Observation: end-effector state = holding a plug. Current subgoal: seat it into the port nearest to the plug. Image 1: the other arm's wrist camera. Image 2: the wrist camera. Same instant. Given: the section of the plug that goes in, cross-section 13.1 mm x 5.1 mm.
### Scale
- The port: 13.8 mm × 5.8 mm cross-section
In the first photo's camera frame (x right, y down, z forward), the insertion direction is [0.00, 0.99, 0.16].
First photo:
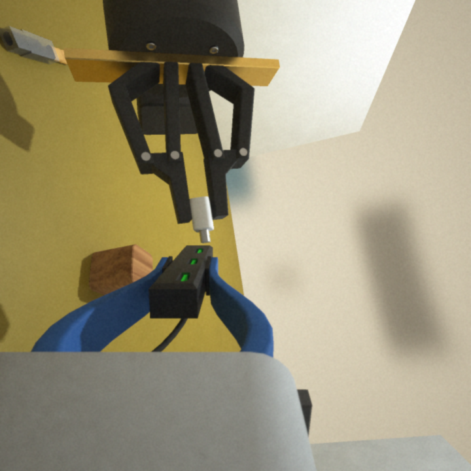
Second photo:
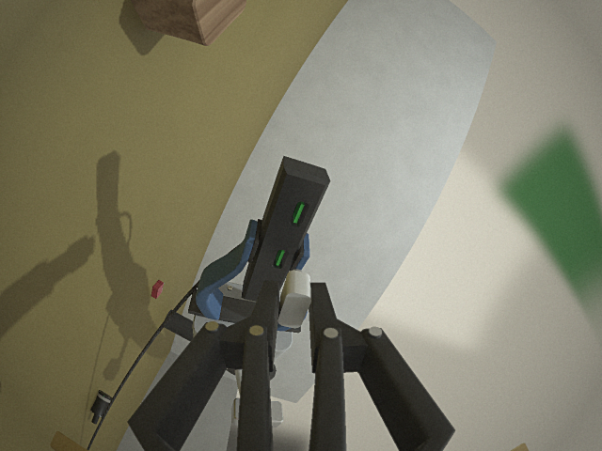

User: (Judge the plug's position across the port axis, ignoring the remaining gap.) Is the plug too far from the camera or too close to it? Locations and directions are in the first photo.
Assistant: Too close to the camera, by 2.1 mm.
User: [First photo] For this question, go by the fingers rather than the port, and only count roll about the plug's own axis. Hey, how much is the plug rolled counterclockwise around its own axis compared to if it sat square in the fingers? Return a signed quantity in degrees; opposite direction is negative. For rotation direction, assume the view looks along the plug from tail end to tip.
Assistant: -14
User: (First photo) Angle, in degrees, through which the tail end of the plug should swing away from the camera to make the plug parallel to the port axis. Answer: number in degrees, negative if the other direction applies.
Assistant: -13
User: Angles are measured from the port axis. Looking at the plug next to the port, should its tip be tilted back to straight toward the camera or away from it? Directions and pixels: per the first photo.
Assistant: Its tip should be tilted back away from the camera.
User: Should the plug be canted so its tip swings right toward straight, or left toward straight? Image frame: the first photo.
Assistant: Left
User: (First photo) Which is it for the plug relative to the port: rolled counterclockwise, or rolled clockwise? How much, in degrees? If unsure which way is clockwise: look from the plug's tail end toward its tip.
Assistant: 3 deg counterclockwise
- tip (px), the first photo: (205, 242)
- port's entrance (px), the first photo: (192, 261)
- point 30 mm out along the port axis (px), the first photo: (191, 209)
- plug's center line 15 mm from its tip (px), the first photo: (202, 216)
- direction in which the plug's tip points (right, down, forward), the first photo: [0.15, 0.99, -0.06]
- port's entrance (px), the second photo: (280, 259)
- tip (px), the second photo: (294, 279)
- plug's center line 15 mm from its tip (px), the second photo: (294, 297)
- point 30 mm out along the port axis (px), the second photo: (281, 305)
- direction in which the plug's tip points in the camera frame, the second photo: [-0.01, -0.35, 0.94]
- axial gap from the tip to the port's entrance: 1.14 cm
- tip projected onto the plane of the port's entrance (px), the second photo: (293, 264)
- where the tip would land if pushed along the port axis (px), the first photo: (206, 261)
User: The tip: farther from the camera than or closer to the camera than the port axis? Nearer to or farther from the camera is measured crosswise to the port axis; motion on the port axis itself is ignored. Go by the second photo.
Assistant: farther
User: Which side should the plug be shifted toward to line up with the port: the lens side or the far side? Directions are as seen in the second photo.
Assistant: the lens side
